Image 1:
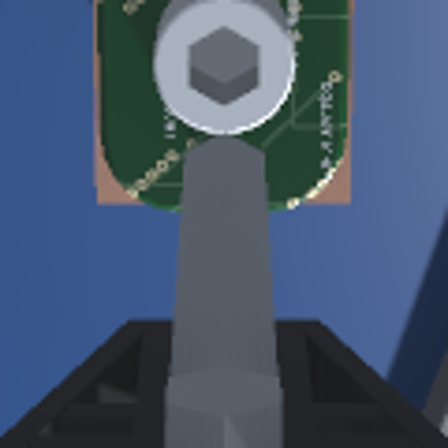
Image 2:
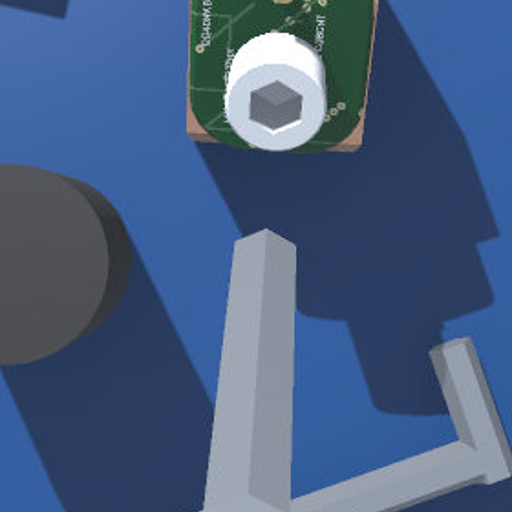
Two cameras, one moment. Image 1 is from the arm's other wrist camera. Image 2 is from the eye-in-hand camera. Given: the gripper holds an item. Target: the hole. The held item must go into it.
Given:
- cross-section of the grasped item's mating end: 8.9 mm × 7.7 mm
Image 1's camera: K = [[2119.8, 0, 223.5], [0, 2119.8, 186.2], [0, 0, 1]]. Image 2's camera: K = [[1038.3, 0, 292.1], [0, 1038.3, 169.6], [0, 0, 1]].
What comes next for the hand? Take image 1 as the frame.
It's lined up and straight, so slide it straight in.
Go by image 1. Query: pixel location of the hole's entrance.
(224, 66)
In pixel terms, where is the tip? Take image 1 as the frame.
(224, 173)
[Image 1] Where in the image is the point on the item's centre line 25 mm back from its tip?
(224, 257)
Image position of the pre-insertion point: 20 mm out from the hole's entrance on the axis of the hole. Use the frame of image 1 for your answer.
(224, 111)
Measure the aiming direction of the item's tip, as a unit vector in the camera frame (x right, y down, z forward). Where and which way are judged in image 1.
[0.00, -0.30, 0.96]
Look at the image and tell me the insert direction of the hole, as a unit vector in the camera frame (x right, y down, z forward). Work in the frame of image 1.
[0.00, -0.30, 0.96]
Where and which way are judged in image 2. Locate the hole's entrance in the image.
(275, 107)
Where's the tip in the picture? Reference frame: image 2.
(264, 255)
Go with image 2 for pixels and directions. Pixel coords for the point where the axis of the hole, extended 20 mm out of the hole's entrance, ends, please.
(271, 167)
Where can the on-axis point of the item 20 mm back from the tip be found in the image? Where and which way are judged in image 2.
(257, 358)
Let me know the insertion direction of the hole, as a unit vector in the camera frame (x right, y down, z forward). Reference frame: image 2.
[0.02, -0.49, 0.87]
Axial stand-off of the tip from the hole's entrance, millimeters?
43.0 mm
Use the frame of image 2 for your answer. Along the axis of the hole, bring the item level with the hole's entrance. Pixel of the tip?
(275, 107)
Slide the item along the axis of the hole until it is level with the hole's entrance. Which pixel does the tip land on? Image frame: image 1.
(224, 66)
